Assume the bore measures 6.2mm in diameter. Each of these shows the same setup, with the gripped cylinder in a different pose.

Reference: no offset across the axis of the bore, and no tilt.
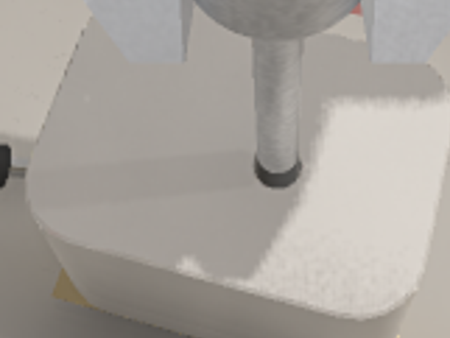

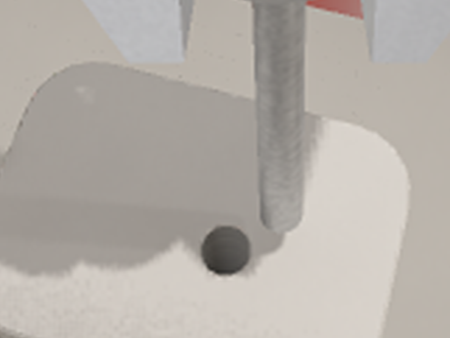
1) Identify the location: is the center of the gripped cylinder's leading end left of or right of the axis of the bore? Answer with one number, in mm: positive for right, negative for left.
7
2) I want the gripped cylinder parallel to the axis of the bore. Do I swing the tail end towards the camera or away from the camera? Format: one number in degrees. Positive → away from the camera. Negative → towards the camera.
-13.7
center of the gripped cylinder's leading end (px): (281, 214)
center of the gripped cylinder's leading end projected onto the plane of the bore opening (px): (281, 228)
